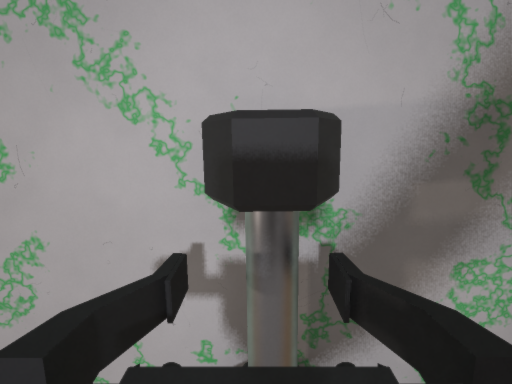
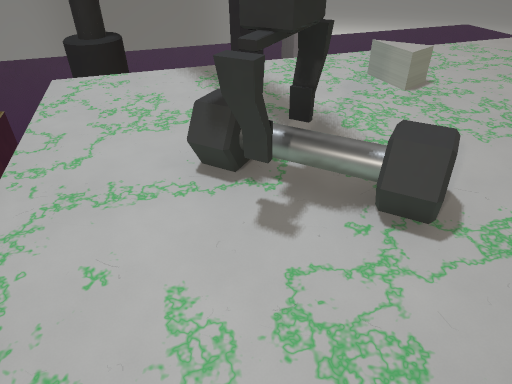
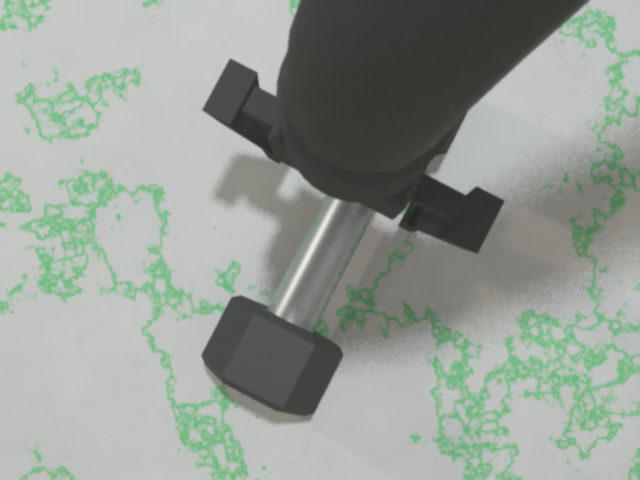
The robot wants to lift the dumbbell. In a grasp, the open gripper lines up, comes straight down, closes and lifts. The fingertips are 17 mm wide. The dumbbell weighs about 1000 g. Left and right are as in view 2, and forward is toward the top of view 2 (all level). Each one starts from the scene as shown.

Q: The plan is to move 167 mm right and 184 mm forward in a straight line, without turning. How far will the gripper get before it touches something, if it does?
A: About 30 mm

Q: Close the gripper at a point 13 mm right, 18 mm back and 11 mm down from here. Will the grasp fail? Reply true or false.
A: false

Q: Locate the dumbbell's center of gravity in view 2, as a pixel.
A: (311, 148)
